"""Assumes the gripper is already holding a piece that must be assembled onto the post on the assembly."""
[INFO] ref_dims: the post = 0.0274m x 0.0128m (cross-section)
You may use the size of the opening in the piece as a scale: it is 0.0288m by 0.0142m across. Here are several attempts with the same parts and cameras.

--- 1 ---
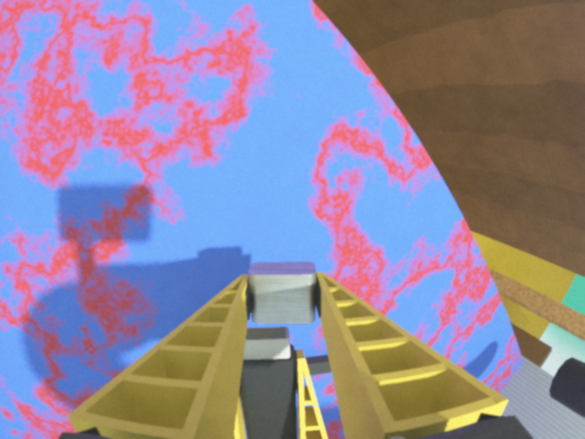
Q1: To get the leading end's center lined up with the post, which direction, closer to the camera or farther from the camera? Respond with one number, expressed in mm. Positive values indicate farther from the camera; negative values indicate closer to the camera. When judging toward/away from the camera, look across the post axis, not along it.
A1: +3.5
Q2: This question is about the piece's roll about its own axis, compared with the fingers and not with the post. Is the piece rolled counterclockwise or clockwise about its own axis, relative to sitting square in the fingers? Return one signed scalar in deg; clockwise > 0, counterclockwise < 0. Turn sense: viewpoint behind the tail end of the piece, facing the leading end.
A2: +4

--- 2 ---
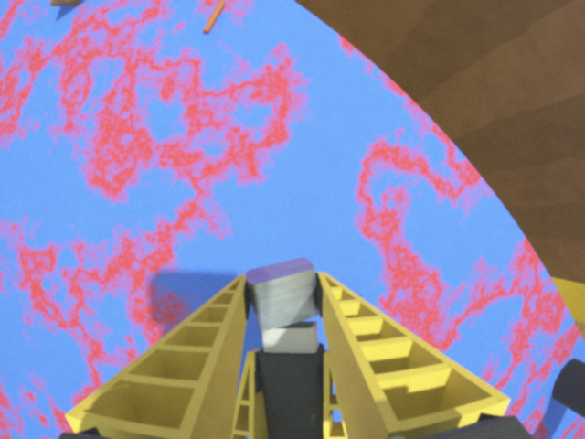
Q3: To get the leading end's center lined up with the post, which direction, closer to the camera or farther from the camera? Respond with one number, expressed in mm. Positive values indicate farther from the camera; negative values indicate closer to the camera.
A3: -2.7
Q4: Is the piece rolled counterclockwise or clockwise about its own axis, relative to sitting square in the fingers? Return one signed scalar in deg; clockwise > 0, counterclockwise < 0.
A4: -15

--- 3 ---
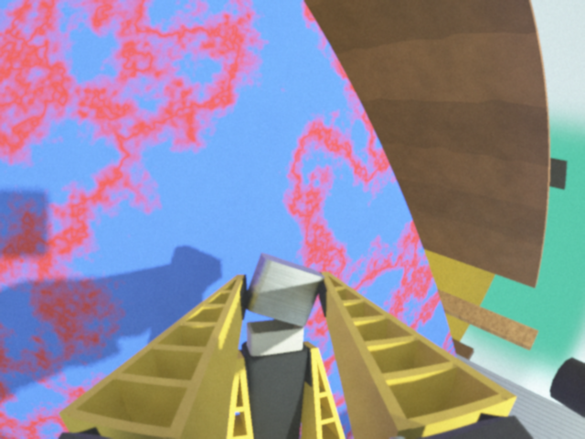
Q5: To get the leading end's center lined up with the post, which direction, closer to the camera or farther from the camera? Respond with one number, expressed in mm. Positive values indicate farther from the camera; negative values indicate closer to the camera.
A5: -2.3
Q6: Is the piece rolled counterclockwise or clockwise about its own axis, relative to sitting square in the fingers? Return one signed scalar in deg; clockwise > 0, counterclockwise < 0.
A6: -10

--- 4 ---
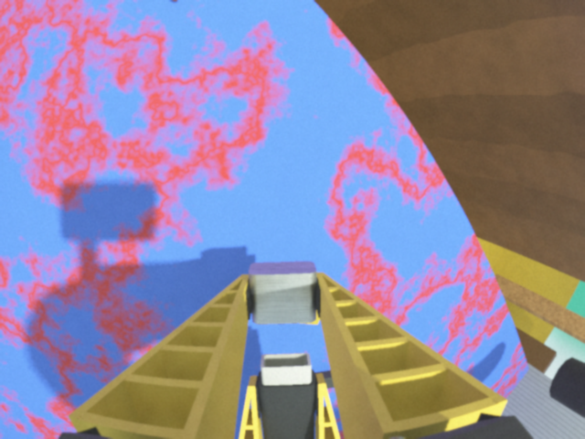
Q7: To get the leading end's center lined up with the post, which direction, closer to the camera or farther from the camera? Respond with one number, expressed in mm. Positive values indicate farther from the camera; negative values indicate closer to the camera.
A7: 0.0
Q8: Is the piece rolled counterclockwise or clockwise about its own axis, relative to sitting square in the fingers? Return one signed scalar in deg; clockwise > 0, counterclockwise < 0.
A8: 0

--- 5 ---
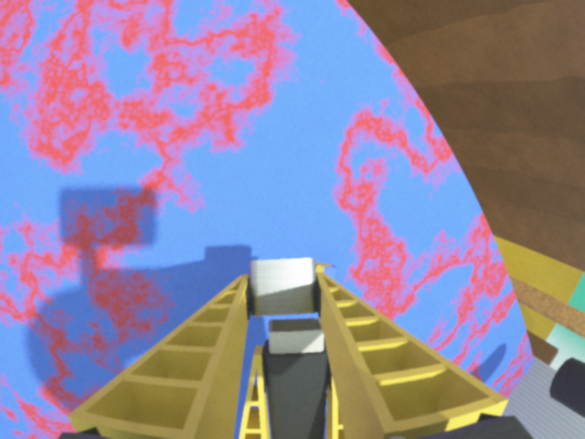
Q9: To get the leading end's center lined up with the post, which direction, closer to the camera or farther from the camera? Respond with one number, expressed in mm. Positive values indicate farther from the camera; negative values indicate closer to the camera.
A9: -1.5
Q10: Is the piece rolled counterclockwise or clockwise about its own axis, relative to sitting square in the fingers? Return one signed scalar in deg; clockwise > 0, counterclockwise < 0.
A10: -3
